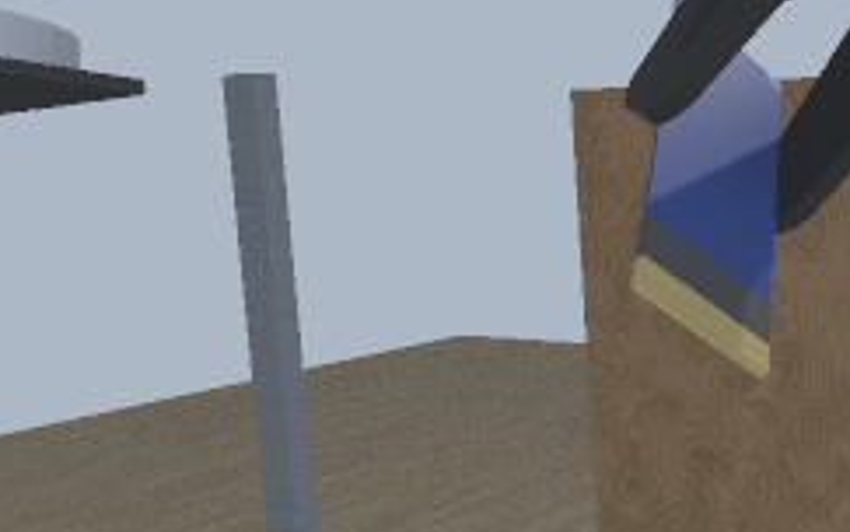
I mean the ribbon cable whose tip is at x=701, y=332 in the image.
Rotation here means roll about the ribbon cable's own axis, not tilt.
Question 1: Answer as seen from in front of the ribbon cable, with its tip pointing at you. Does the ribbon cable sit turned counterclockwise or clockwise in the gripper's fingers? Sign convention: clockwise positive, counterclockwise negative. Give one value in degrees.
-4.5

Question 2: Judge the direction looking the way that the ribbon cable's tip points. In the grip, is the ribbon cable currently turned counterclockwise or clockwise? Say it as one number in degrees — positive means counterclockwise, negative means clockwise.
-4.5

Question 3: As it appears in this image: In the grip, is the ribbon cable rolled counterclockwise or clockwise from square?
counterclockwise
